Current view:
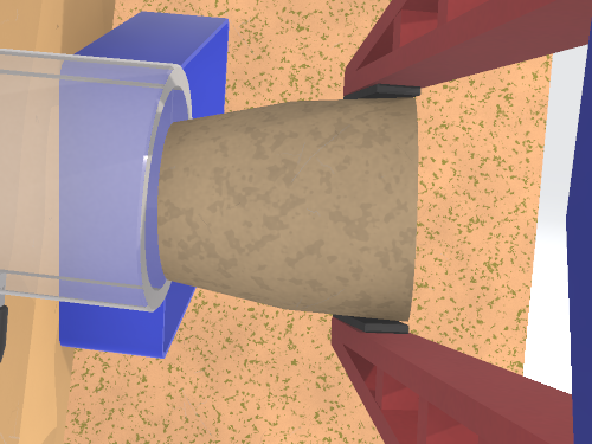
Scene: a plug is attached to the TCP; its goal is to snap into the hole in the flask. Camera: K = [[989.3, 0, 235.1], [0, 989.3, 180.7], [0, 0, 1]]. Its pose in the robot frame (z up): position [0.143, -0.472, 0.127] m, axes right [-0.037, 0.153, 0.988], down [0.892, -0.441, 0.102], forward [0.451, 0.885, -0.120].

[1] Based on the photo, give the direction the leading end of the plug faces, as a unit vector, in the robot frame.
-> [0.06, -0.03, -1.00]
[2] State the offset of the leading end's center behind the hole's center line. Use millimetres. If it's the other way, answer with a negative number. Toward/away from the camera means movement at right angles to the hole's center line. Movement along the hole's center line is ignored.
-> -3.4
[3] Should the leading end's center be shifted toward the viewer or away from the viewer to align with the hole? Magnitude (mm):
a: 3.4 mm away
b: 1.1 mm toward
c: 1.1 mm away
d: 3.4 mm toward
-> a
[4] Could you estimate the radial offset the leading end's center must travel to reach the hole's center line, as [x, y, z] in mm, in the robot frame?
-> [-0.1, 3.9, 0.0]
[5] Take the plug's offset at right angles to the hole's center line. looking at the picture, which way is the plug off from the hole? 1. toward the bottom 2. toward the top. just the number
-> 1
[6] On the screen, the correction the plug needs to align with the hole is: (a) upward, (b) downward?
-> (a) upward
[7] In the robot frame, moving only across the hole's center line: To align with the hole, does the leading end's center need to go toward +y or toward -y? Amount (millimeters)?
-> +y, 3.9 mm
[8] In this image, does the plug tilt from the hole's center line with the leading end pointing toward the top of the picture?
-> No
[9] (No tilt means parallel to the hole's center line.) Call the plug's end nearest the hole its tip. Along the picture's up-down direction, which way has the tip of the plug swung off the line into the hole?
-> Downward
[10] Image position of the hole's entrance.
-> [169, 188]
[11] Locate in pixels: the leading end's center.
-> [173, 201]
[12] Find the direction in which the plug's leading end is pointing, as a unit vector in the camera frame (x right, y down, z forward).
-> [-0.99, -0.03, 0.12]
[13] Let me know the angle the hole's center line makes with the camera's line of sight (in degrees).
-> 79°
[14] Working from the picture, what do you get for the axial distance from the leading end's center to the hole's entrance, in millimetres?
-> 1.5 mm
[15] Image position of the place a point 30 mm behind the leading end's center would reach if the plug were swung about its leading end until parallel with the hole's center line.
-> [370, 222]
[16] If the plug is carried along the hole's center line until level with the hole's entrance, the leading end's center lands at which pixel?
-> [163, 200]
